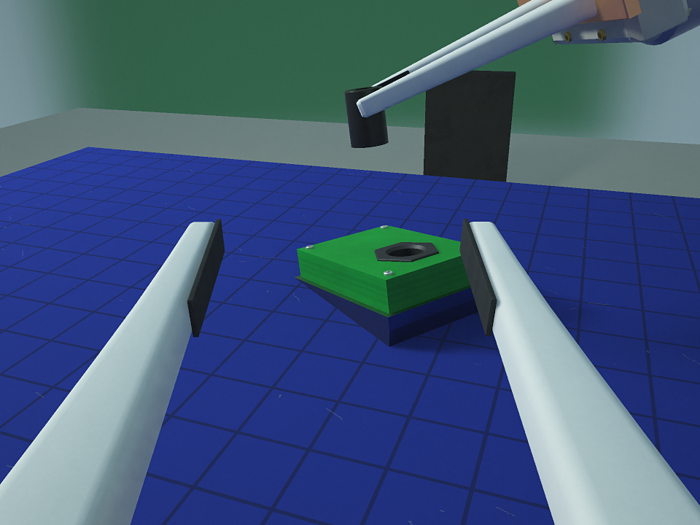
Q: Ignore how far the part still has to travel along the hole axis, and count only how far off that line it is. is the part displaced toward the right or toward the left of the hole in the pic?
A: toward the left

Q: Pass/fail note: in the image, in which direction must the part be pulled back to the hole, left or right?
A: Right

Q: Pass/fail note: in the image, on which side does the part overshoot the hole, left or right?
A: Left

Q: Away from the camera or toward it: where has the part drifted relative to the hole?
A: Toward it

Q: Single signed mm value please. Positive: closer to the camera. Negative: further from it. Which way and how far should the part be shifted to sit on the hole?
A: -16

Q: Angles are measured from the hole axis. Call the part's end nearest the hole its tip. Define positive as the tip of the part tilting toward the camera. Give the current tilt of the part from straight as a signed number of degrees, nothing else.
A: -2.7

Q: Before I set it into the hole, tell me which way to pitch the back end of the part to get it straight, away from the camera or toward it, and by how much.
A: Away from the camera by 2.7°

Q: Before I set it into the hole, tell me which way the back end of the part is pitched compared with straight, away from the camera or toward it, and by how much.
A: Toward the camera by 2.7°
